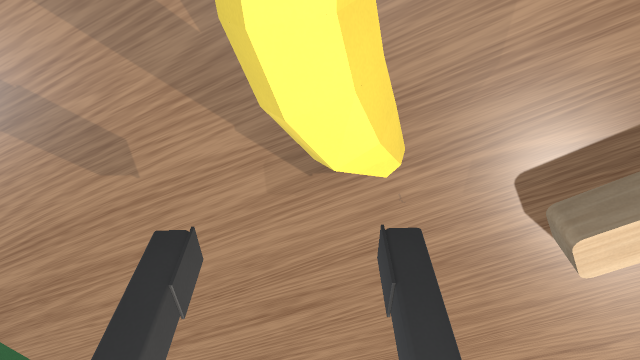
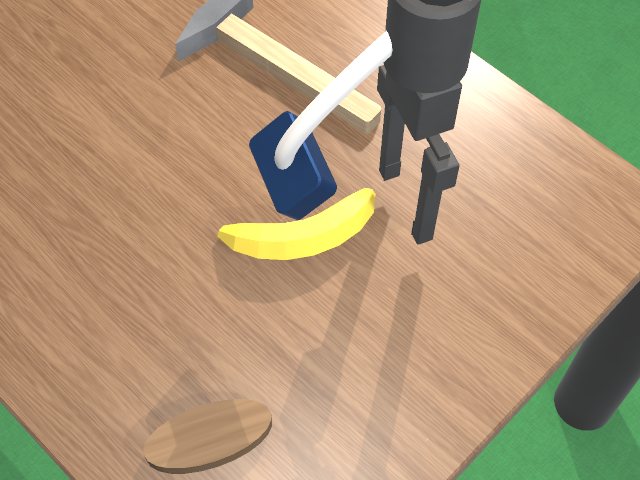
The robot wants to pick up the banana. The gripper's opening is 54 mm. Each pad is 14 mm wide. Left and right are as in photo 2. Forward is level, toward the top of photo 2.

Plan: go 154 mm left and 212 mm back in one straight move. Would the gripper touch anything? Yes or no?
Yes
